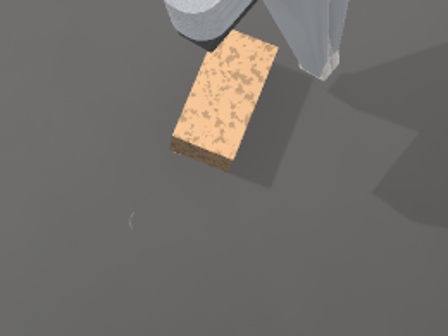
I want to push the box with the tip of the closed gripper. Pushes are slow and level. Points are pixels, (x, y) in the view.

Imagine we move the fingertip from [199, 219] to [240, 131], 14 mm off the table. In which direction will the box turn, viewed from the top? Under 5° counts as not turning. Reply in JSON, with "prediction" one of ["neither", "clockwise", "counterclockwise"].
{"prediction": "counterclockwise"}

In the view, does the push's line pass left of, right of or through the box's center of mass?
Right of it
